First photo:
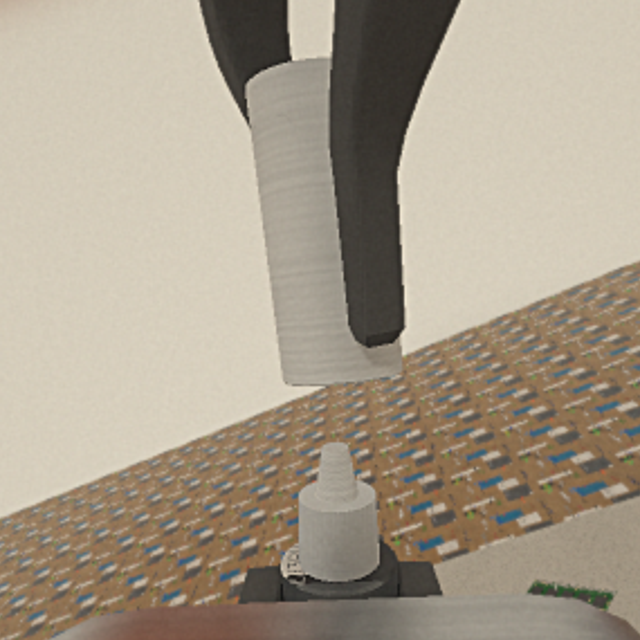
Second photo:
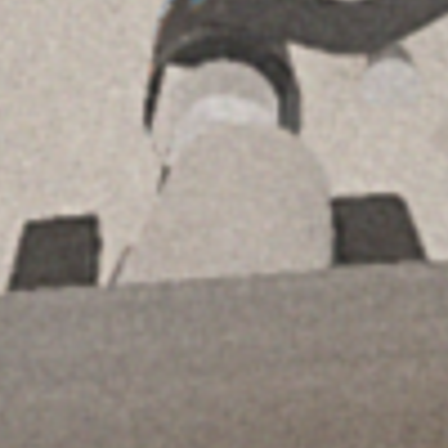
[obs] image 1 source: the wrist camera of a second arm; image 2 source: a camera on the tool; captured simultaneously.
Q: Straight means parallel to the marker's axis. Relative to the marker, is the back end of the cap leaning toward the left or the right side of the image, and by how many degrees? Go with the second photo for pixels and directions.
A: Toward the left side, 9 degrees
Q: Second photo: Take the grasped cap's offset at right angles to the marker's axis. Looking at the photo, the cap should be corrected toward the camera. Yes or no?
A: No
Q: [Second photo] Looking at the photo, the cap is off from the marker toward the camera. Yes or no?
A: Yes
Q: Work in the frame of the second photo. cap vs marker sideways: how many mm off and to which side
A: 2.3 mm, right
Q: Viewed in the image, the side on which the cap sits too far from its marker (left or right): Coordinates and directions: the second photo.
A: Right
